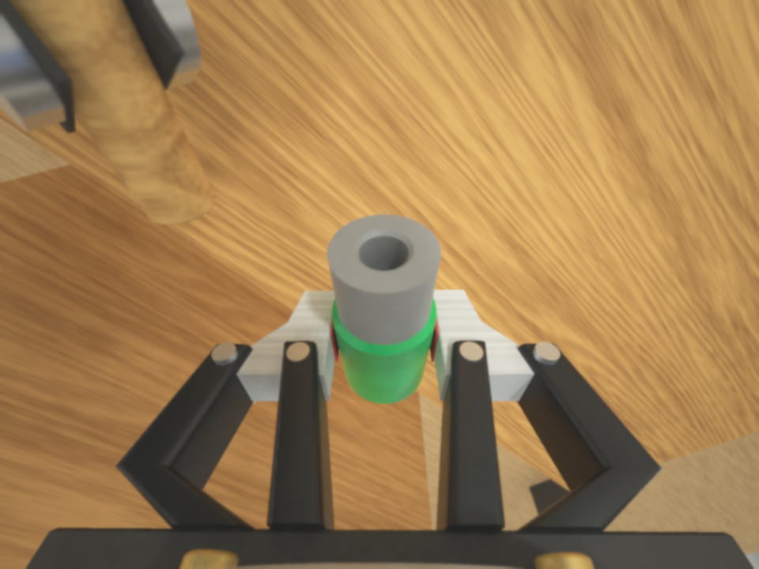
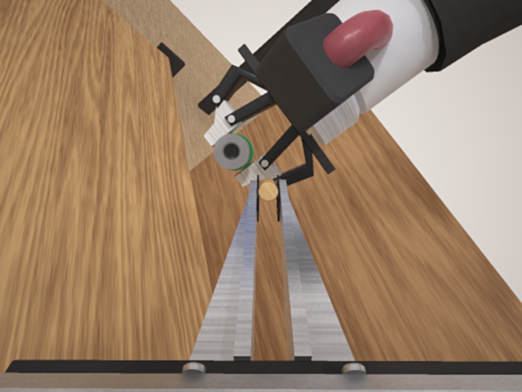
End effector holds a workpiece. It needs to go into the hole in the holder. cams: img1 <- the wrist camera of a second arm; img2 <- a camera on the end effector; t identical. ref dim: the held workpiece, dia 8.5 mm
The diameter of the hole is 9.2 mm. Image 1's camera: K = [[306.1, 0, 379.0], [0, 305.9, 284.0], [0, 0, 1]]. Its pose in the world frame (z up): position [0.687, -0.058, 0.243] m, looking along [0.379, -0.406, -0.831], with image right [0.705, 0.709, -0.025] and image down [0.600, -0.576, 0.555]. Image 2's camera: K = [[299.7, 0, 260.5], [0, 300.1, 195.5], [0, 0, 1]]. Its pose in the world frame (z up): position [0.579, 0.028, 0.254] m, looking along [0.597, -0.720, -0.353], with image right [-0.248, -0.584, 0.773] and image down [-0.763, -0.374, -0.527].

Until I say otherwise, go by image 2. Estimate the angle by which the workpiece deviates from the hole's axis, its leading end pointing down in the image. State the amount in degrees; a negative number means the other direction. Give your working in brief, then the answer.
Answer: Leading end at (267, 185)
30 mm back along its center line: (268, 191)
If it were straight, that would be at (268, 192)
The difference has a component of 0.7 px up in the image
At about 2.27 px/mm, that's 0.7 / 2.27 = 0.3 mm
Its back end leans asin(0.3 / 30) = 1° that way, so its leading end points down in the image
So: 1

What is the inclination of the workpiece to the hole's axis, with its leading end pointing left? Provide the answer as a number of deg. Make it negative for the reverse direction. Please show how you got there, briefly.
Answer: Leading end at (267, 185)
30 mm back along its center line: (268, 191)
If it were straight, that would be at (268, 192)
The difference has a component of 0.4 px left
At about 2.28 px/mm, that's 0.4 / 2.28 = 0.2 mm
Its back end leans asin(0.2 / 30) = 0° that way
So: 0

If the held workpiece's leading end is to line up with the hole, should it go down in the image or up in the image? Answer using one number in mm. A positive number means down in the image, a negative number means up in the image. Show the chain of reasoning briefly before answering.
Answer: Leading end at (267, 185), hole at (231, 151)
Gap along the axis ≈ 13.1 mm
Pushed straight in, it lands at (267, 183)
Its miss has a component of 32.0 px down in the image
Scale that way ≈ 1.74 px/mm
Offset = 32.0 / 1.74 = 18.4 mm
So: -18.4
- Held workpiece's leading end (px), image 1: (183, 207)
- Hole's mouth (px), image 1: (383, 249)
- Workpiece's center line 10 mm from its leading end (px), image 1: (139, 132)
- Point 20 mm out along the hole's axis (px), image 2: (226, 151)
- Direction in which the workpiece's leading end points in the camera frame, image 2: [0.02, -0.12, 0.99]
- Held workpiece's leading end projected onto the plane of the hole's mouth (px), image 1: (222, 272)
